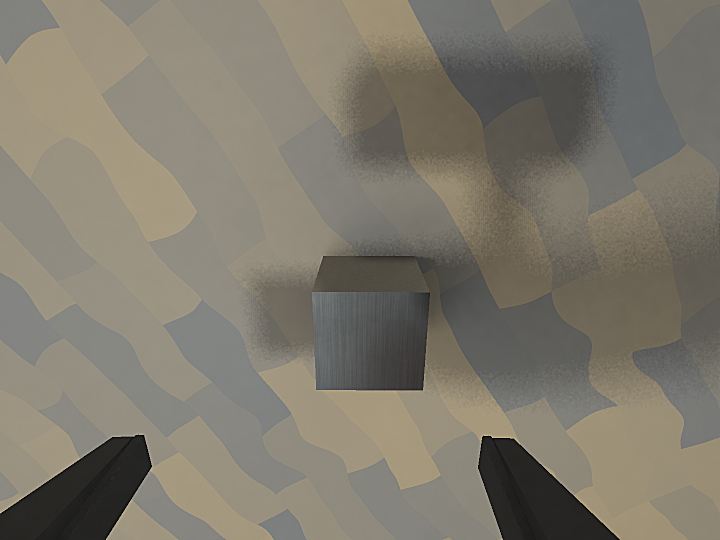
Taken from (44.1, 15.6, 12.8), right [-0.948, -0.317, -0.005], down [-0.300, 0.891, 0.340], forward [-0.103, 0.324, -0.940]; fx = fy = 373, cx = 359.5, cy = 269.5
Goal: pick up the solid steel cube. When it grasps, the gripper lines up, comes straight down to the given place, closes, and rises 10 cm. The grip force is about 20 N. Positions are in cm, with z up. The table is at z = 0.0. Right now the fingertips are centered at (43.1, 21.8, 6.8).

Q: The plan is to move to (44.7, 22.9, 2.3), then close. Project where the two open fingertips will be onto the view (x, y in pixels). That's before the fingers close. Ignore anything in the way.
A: (168, 352) and (379, 352)

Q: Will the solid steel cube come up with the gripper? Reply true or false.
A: false

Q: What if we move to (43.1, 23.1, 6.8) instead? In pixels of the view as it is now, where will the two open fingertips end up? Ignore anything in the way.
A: (143, 492) and (456, 493)

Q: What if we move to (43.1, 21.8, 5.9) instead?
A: (169, 419) and (468, 420)

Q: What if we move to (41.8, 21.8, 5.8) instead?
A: (225, 431) and (516, 432)
